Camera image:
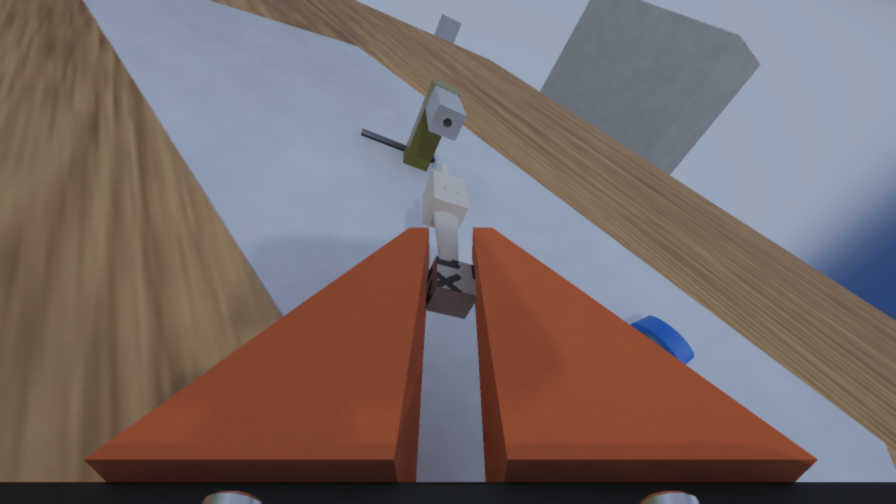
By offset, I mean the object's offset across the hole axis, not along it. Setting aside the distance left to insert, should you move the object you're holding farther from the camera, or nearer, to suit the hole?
Farther
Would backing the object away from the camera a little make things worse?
No
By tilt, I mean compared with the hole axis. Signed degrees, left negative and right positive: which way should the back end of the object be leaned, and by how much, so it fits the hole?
+3°
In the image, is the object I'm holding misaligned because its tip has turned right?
Yes
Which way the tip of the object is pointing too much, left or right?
It points too much to the right.
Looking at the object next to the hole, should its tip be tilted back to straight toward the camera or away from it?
Its tip should be tilted back away from the camera.
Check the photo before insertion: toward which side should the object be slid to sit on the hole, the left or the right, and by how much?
The right, 5.6 mm
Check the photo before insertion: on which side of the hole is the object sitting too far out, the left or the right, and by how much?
The left, 5.6 mm
